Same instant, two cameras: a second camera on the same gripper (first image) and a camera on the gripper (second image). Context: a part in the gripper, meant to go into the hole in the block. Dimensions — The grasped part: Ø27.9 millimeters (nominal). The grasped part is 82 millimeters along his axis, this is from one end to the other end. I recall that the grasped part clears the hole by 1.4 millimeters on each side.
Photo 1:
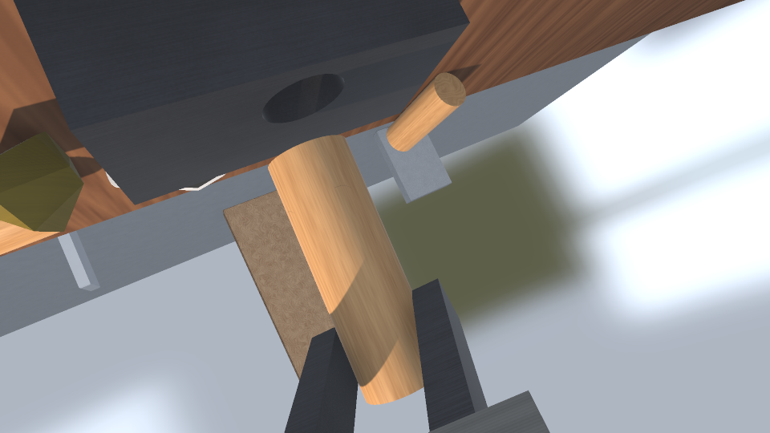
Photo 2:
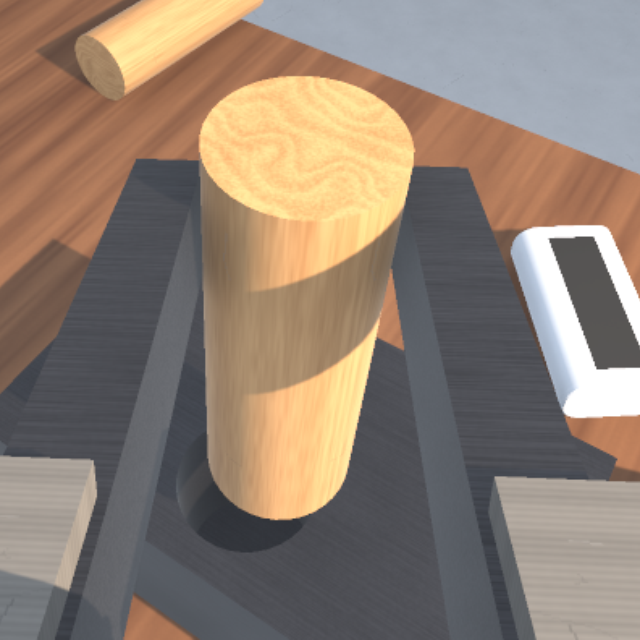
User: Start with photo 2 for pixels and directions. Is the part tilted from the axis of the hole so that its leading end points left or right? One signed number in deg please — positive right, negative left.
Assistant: -2
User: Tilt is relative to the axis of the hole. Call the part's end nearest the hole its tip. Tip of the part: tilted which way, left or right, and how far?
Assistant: 2° to the left
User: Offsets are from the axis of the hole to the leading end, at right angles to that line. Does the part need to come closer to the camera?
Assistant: No.
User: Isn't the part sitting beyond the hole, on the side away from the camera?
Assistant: No
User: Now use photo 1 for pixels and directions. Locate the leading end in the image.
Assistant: (307, 154)
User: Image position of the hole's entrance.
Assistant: (304, 100)
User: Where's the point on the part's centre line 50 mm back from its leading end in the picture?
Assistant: (366, 291)
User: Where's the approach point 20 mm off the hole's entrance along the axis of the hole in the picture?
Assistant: (329, 151)
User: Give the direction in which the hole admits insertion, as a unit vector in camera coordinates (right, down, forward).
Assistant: [-0.44, -0.90, 0.07]
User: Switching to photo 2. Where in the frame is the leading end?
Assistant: (278, 451)
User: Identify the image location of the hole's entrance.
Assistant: (247, 481)
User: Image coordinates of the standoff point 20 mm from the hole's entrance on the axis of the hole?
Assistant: (245, 433)
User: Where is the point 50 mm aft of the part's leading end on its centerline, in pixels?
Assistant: (292, 294)
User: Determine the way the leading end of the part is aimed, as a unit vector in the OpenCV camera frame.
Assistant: [-0.03, 0.69, 0.72]
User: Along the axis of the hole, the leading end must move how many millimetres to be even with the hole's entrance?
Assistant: 18.1 mm
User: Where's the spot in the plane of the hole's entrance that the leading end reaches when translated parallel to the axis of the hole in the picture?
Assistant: (278, 493)
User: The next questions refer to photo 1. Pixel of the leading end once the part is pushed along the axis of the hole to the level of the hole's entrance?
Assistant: (285, 107)
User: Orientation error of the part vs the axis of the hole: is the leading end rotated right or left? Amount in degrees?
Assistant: Right, 2°
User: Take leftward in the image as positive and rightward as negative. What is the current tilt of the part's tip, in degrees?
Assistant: -2°
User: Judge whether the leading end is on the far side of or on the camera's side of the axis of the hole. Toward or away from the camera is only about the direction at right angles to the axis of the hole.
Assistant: Camera's side
